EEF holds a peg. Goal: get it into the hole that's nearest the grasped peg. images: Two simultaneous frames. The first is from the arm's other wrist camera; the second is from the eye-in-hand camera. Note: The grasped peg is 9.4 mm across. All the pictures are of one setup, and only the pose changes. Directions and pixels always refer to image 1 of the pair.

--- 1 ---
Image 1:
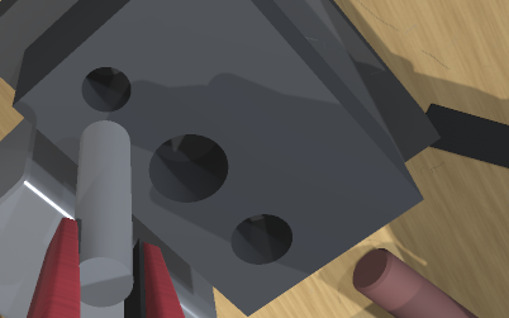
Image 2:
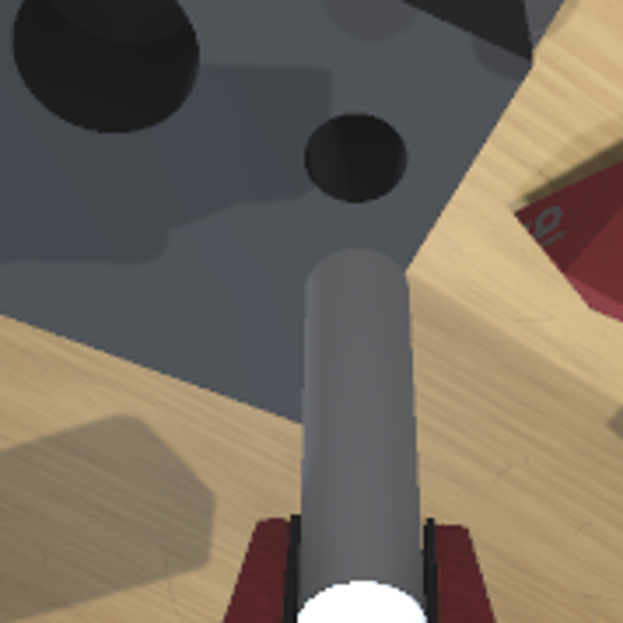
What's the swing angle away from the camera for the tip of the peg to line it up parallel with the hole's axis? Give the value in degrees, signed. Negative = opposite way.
0

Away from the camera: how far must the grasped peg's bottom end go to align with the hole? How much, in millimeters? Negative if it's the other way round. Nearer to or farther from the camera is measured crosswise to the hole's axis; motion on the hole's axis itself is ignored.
0.0

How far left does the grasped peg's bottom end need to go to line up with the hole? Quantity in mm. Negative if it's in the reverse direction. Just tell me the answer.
0.0

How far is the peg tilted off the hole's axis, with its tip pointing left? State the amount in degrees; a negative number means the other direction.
0

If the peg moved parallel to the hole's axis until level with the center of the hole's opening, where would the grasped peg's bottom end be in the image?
(106, 89)

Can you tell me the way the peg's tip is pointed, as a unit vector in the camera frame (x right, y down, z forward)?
[-0.02, -0.56, 0.83]

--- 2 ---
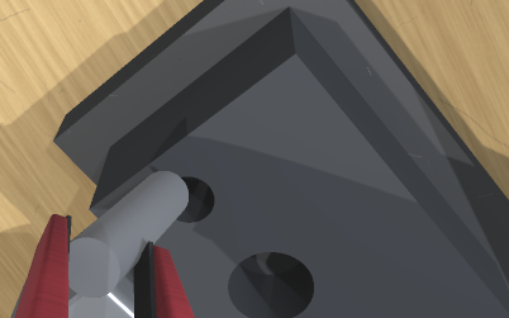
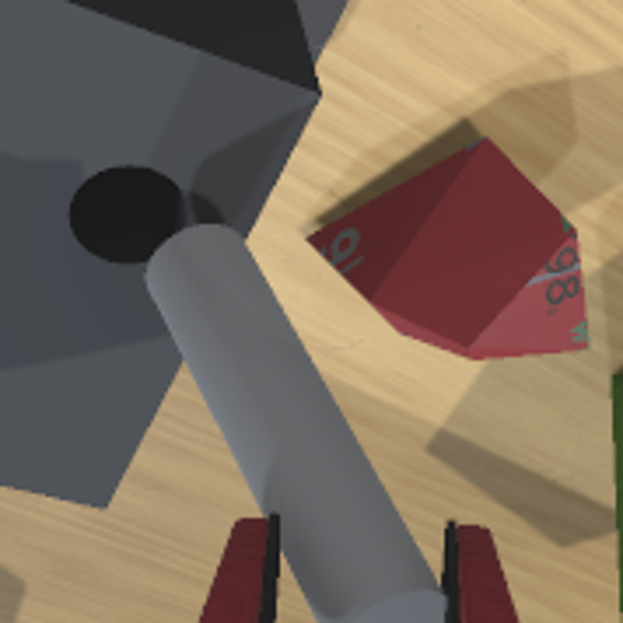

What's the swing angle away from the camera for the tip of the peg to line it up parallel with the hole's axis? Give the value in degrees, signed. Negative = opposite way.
-11

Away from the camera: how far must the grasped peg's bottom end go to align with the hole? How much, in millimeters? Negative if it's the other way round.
3.4

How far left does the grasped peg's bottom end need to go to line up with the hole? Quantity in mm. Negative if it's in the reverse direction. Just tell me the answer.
-4.6

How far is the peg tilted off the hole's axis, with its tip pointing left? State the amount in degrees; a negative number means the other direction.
-12

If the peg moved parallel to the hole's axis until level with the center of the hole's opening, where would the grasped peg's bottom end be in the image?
(167, 181)

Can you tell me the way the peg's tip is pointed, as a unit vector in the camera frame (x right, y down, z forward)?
[0.30, -0.28, 0.91]

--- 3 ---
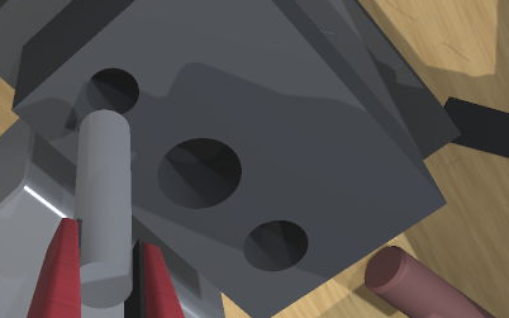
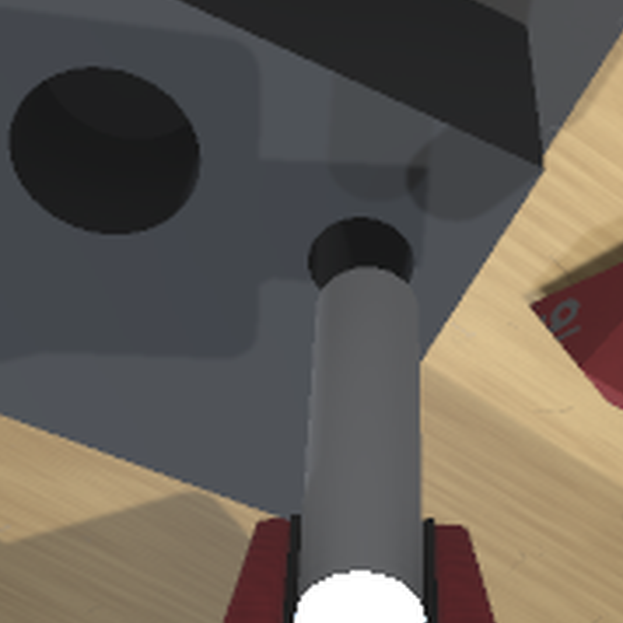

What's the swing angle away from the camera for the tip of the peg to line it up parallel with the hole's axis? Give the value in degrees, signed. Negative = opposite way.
3

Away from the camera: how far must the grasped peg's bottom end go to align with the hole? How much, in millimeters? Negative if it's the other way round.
-2.0

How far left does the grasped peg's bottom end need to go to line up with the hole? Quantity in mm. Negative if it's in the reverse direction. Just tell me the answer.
-1.6

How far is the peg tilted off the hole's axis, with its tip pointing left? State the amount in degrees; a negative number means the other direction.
-1

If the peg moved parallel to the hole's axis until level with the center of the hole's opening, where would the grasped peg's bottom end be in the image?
(104, 101)

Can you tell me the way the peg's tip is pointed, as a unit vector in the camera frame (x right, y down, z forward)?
[-0.01, -0.62, 0.79]

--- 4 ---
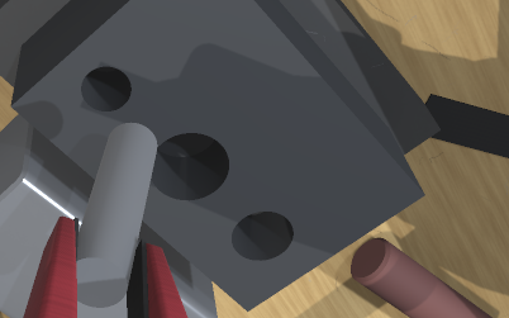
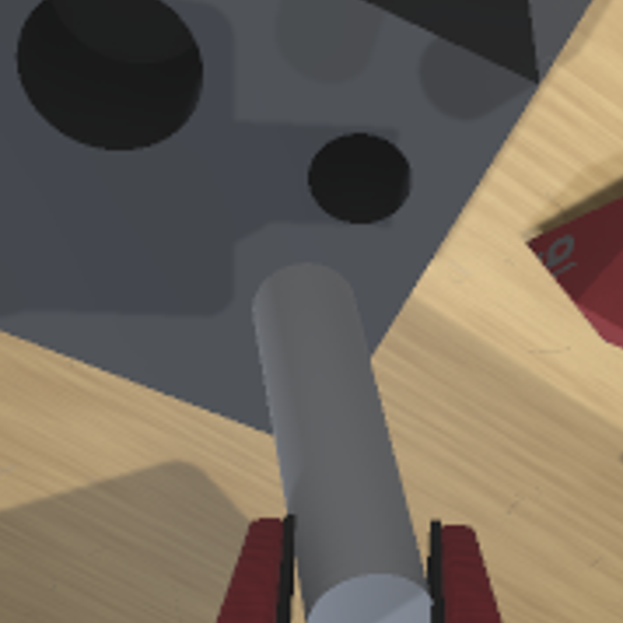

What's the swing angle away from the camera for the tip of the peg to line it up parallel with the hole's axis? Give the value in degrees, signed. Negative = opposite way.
-2

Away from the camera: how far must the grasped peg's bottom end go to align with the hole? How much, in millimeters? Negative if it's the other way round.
-0.8

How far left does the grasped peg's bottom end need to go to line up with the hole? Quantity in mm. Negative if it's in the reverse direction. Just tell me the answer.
4.8

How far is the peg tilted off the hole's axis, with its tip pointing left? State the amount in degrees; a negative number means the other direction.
-9

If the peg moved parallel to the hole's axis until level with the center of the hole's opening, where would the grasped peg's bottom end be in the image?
(129, 92)

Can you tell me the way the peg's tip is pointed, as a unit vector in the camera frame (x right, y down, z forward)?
[0.13, -0.55, 0.82]

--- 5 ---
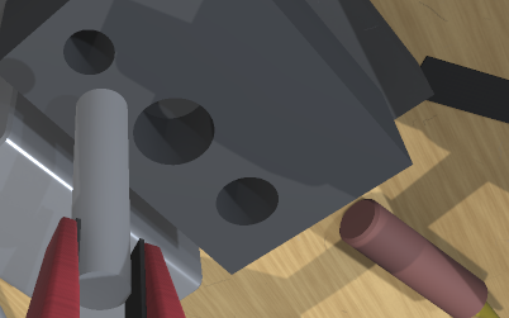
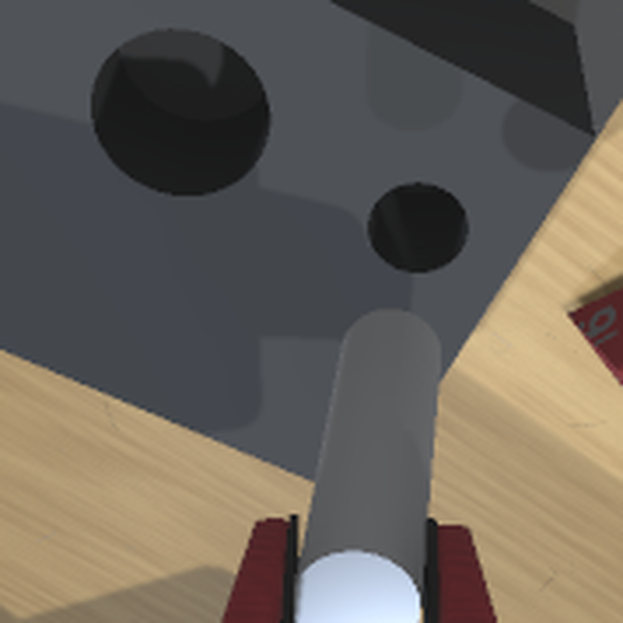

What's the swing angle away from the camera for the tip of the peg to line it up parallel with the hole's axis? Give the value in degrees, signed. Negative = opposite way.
7

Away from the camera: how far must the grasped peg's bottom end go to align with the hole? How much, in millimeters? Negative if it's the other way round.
1.0

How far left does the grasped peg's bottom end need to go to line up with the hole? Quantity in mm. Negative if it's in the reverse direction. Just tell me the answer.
2.8

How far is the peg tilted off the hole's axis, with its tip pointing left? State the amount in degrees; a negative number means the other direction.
1

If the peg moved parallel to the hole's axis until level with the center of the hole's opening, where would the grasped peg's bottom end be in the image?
(103, 48)

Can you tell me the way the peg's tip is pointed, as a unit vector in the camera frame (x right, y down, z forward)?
[-0.02, -0.73, 0.68]

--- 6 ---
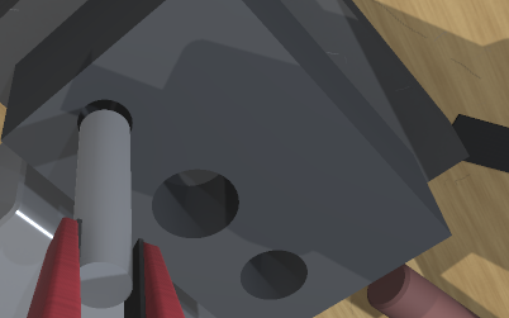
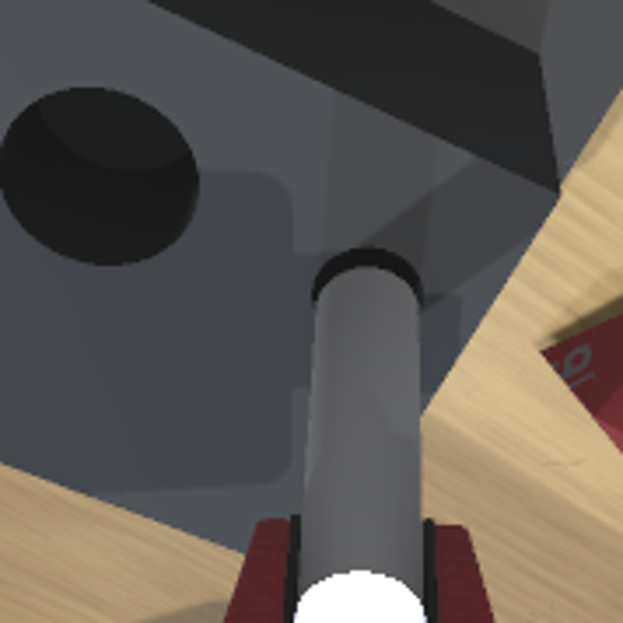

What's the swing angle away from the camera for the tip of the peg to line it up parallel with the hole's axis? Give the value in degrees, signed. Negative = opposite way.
0

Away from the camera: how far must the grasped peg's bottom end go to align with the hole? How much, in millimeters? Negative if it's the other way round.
0.0

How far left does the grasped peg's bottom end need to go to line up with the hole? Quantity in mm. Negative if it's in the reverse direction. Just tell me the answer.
0.0

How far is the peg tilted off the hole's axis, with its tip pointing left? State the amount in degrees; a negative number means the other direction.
0

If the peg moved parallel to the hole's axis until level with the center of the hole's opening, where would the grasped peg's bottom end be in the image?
(105, 123)

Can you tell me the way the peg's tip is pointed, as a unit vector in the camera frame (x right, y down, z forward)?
[-0.01, -0.62, 0.79]
